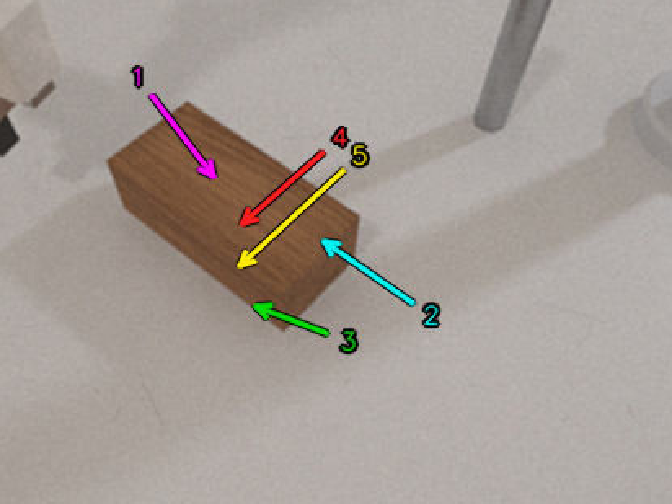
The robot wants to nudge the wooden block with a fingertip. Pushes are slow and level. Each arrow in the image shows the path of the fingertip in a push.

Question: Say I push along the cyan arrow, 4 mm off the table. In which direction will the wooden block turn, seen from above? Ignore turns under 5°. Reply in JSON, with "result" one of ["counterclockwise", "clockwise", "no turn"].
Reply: {"result": "counterclockwise"}
